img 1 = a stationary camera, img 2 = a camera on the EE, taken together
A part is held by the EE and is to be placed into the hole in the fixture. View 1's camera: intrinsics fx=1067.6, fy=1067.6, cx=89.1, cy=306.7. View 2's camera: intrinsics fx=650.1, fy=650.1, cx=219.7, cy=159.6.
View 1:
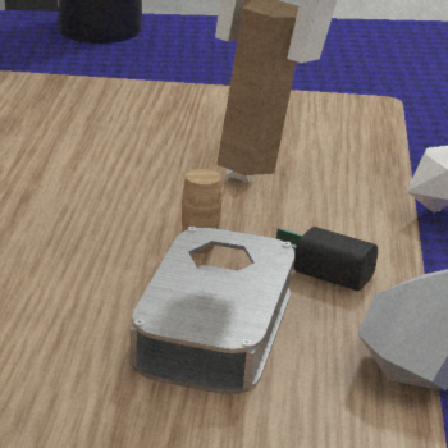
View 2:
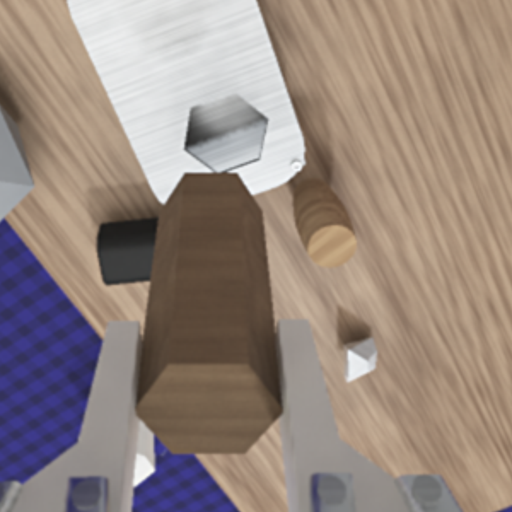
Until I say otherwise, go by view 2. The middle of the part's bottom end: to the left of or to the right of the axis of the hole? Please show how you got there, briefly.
Tip at (211, 210), hole at (225, 134)
Gap along the axis ≈ 49.5 mm
Pushed straight in, it lands at (205, 143)
Its miss has a component of 21.7 px to the left
Scale that way ≈ 2.84 px/mm
Offset = 21.7 / 2.84 = 7.6 mm
=> left
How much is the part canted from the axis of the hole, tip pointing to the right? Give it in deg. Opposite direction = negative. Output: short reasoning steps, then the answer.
Tip at (211, 210)
50 mm back along its center line: (209, 340)
If it were straight, that would be at (221, 323)
The difference has a component of 14.0 px to the left
At about 4.65 px/mm, that's 14.0 / 4.65 = 3.0 mm
Its tail end leans asin(3.0 / 50) = 3° that way, so its tip points to the right
=> 3
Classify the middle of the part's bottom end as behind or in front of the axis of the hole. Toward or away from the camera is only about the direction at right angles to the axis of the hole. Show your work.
View 2: tip at (211, 210), hole at (225, 134)
View 1: tip at (246, 162), hole at (221, 257)
Let g be the gap along the axis, d the offset away from view 2's camera, and s the offset to the right in view 2
s ≈ -7.6 mm
In view 2 it looks 20.7 mm out along the axis: 0.38 g + 0.92 d + 0.04 s = 20.7
In view 1 it looks 42.2 mm out along the axis: 0.86 g + 0.46 d + 0.21 s = 42.2
Solving: g = 49.7 mm, d = 2.3 mm
=> behind
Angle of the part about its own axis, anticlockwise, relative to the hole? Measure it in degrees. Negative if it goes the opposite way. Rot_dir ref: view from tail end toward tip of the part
-20
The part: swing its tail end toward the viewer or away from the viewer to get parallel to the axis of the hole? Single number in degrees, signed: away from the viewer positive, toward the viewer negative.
-5
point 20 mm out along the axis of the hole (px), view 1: (223, 219)
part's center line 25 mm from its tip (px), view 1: (255, 109)
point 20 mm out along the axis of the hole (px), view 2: (229, 157)
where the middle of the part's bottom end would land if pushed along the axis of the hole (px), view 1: (238, 259)
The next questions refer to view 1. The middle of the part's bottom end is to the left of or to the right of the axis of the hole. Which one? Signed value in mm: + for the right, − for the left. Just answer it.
7.9
